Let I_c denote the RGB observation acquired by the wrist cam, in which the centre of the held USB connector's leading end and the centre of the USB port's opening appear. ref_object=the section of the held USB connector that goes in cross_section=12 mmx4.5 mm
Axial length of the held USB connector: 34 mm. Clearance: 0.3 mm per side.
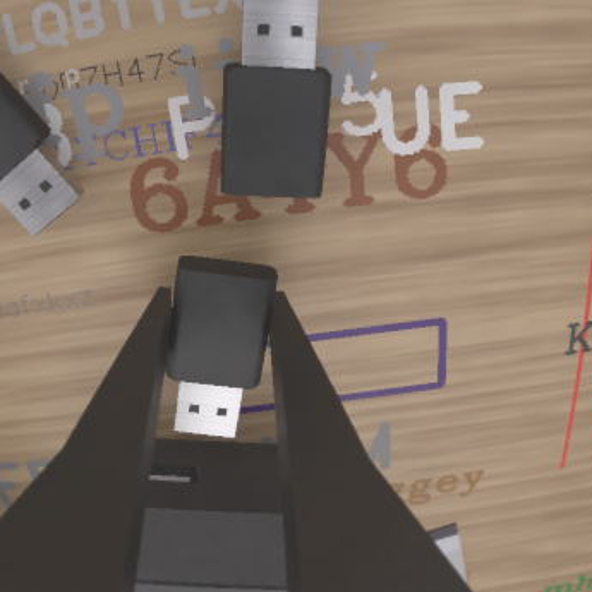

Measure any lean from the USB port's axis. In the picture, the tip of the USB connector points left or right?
left
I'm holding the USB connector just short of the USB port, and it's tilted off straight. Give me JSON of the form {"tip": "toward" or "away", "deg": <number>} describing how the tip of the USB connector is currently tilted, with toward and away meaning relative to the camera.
{"tip": "toward", "deg": 4.6}
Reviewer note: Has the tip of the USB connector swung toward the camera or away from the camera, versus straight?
The tip has swung 4.6° toward the camera.
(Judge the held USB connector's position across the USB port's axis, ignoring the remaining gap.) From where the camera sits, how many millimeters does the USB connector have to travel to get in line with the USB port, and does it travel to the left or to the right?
7.4 mm, to the left
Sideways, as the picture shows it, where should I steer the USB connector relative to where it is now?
Further left
